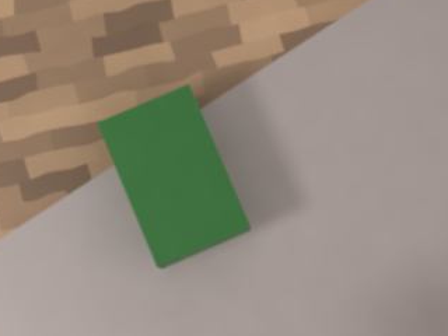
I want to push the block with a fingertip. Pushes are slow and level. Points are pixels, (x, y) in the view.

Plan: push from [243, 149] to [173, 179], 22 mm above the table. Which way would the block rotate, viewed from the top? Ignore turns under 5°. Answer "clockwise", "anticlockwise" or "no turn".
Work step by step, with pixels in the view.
In the view, it goes mostly left.
The center of mass is at [175, 177].
The push's line passes through the center of mass.
Pushing left, through the center of mass, slides it with almost no turn.
Answer: no turn
